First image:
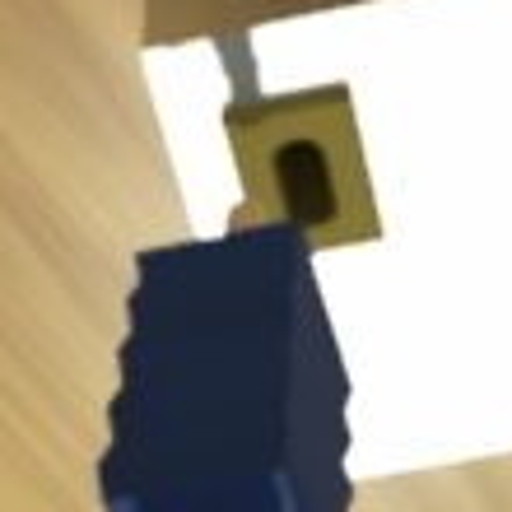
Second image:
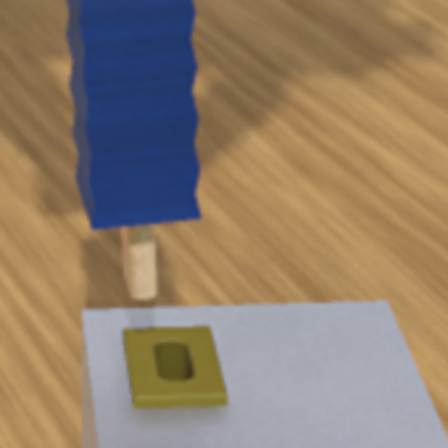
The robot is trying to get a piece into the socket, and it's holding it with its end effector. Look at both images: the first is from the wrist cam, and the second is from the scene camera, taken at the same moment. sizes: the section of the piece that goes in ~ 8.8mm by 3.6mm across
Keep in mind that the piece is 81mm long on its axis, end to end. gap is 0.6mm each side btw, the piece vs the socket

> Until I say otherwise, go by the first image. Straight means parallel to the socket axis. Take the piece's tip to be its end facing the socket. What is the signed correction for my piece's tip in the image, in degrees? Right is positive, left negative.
-4°
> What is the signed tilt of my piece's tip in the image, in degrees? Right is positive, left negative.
4°
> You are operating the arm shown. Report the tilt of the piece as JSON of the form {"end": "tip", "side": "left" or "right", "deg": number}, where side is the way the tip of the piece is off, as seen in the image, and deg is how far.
{"end": "tip", "side": "right", "deg": 4}
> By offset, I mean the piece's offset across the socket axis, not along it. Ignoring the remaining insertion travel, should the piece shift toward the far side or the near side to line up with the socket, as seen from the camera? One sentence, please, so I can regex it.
It should shift toward the far side.
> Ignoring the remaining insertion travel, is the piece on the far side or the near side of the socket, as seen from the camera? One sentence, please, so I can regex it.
It is on the near side.
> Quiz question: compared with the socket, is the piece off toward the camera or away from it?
Toward it
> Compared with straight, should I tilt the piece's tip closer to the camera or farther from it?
Closer to the camera.
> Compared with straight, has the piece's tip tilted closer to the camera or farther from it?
Farther from the camera.
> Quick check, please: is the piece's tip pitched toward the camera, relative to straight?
No
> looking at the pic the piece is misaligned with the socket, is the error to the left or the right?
to the left
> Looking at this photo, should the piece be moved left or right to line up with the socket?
It should be moved right.
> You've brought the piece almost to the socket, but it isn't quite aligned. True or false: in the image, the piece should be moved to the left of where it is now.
False
